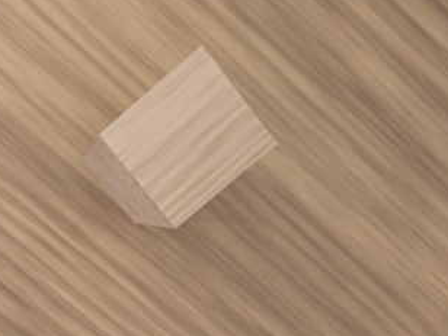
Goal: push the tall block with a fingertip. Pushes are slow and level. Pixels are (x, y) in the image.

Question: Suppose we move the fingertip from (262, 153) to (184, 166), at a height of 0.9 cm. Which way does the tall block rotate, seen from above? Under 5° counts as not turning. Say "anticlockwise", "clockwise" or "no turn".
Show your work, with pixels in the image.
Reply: In the image, it goes mostly left.
The center of mass is at (161, 152). Projected to the push's height, it's at (146, 160).
The push's line passes below the center of mass.
Pushing left, below the center of mass, turns it clockwise.
Answer: clockwise
